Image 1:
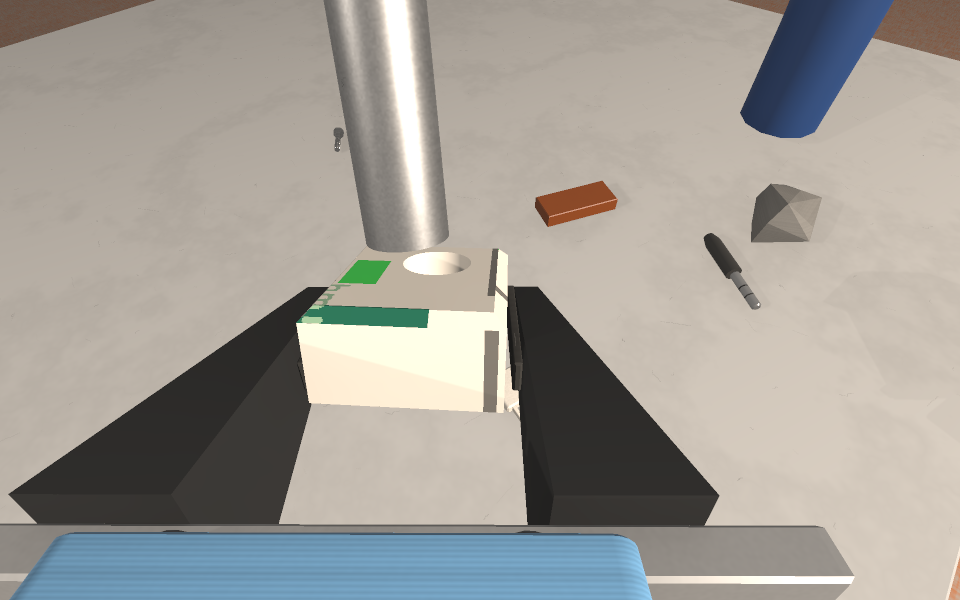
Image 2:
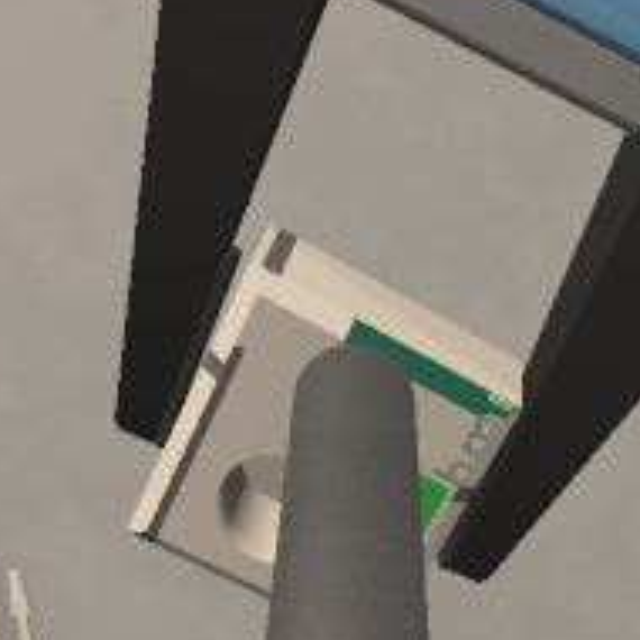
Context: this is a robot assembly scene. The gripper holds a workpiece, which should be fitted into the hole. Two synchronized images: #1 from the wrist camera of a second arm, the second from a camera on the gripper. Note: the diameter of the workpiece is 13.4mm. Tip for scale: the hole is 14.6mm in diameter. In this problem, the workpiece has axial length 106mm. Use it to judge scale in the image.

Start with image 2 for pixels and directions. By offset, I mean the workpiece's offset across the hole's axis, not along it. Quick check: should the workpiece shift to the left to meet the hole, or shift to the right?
It should shift to the left.

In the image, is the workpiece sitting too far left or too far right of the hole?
Right

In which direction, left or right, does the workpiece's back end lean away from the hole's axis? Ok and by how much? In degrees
Right, 5°

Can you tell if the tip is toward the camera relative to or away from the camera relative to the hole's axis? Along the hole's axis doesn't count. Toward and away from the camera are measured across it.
Toward
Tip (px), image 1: (408, 237)
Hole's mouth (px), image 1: (437, 262)
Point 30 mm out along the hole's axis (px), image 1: (433, 113)
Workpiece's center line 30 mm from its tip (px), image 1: (379, 26)
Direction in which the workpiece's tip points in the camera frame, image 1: [0.07, 0.90, 0.42]
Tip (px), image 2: (354, 403)
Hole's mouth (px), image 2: (276, 510)
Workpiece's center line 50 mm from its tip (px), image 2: (348, 619)
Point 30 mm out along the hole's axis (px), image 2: (238, 625)
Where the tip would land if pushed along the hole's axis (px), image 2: (364, 366)
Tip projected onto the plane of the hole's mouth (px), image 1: (411, 305)

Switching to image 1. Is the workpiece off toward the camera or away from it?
toward

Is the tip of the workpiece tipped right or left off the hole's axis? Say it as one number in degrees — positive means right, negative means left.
5

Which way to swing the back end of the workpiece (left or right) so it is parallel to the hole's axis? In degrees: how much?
Right, 5°
